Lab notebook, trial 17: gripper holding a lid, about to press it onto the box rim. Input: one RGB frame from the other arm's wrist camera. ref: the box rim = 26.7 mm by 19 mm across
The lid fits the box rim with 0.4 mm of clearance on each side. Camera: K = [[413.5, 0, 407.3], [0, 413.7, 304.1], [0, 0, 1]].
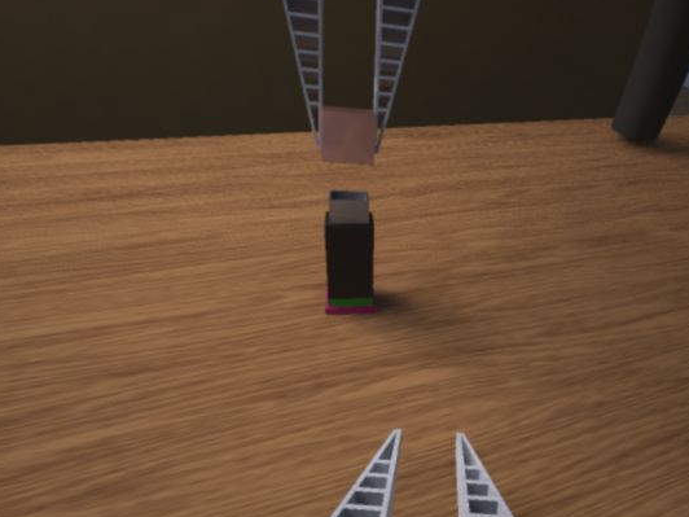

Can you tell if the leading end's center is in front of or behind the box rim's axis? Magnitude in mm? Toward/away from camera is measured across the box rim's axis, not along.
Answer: Can't tell exactly from this view: somewhere between 17.0 mm in front and 6.0 mm in front. I'd look again from closer, or from another side.

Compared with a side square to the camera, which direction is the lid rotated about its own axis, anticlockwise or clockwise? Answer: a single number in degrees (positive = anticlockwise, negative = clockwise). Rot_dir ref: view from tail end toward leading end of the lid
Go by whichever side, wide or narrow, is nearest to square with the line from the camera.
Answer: 2

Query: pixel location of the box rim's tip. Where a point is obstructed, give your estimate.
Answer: (348, 195)

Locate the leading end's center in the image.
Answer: (347, 159)

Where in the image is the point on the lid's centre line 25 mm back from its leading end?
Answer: (348, 116)

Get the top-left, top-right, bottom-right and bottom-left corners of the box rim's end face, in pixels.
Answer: (329, 190), (367, 191), (369, 200), (328, 199)

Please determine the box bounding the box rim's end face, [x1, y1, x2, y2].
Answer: [328, 190, 369, 200]

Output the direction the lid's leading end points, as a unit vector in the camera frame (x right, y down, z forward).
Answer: [-0.10, 0.86, 0.51]

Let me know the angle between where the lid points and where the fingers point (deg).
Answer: 15 degrees

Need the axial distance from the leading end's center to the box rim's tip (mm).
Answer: 26.4 mm

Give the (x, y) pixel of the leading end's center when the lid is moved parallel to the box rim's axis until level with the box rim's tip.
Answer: (348, 199)

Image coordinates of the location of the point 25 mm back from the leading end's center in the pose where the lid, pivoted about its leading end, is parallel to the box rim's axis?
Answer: (346, 116)

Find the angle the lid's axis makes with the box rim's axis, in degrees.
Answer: 4 degrees
